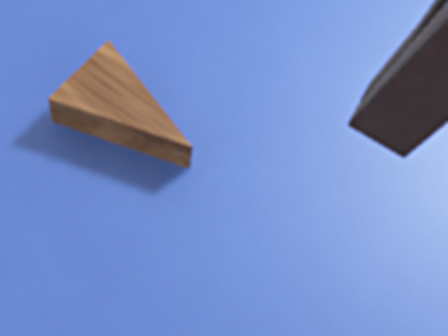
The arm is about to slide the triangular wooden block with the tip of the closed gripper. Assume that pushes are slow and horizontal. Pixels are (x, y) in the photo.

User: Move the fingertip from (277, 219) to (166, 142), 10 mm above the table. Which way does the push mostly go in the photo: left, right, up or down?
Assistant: left

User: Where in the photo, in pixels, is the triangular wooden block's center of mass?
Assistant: (116, 105)

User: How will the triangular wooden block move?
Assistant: It slides along with almost no turn.
